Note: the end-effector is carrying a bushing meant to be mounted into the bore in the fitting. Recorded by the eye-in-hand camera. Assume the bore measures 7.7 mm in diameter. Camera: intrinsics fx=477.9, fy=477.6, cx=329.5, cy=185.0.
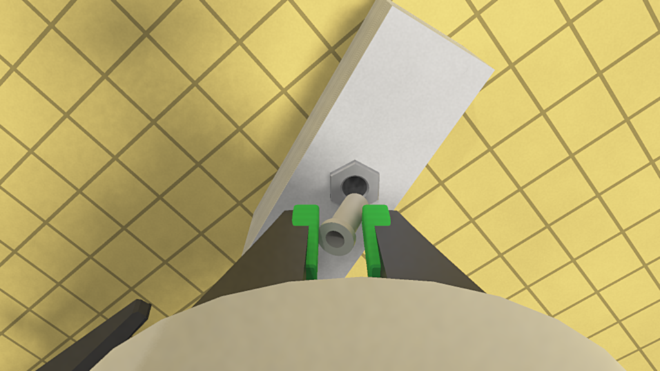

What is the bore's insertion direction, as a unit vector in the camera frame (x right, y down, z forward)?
[0.00, -0.45, 0.89]
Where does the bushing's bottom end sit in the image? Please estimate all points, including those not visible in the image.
(356, 204)
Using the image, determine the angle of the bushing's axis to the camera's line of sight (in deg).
33.2°
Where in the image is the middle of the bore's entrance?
(354, 188)
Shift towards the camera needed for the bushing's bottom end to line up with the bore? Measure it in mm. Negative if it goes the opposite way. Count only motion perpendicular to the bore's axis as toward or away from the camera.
-0.1
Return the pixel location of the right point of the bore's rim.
(367, 187)
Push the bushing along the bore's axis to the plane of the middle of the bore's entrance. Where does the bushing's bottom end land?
(354, 188)
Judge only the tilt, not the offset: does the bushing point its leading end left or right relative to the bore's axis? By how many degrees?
Right, 19.5°
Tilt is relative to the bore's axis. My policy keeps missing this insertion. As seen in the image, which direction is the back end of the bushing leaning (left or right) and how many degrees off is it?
Left, 19.5 degrees
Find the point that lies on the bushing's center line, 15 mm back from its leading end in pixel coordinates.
(339, 232)
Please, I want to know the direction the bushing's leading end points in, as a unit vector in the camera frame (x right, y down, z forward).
[0.33, -0.43, 0.84]
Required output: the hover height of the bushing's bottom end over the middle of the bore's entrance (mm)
10.6 mm
